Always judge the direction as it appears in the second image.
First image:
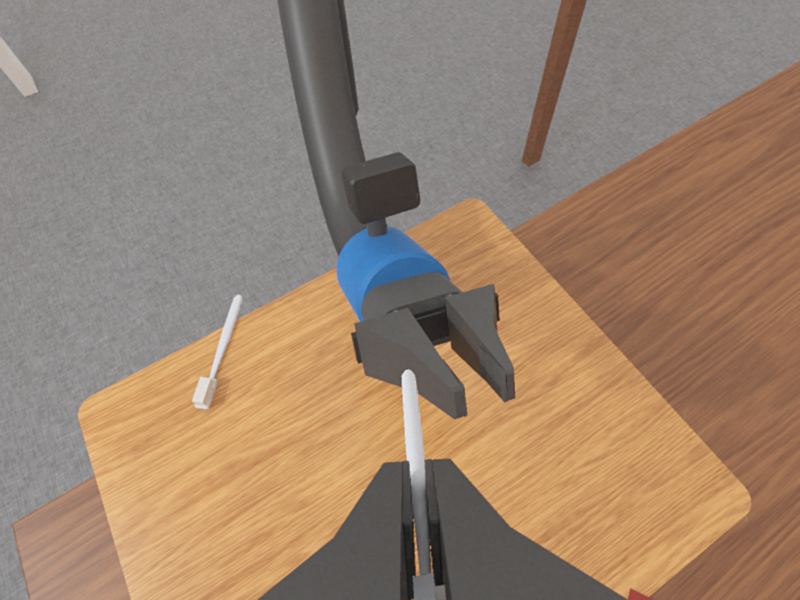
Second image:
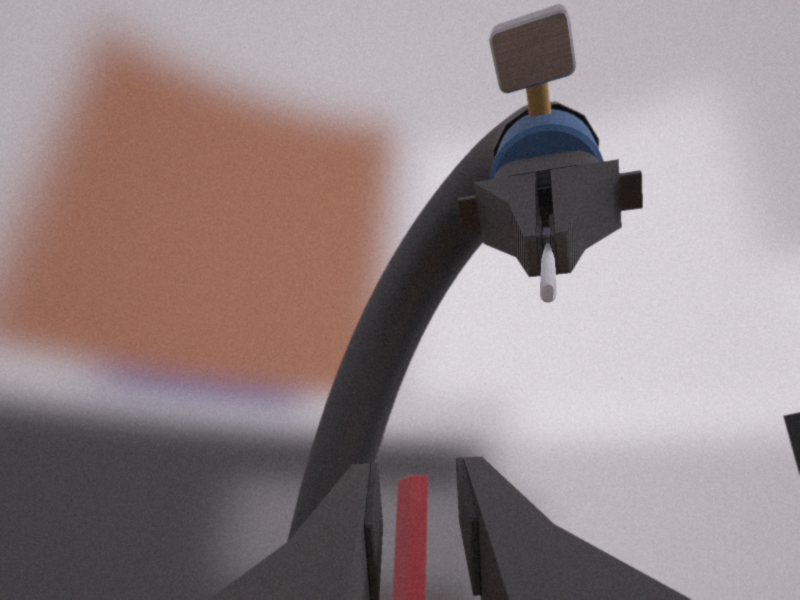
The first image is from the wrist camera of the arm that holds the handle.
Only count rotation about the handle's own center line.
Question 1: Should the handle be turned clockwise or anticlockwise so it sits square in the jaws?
Anticlockwise
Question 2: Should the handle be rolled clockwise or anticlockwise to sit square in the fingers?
Anticlockwise
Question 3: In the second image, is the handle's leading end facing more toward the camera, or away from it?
Toward
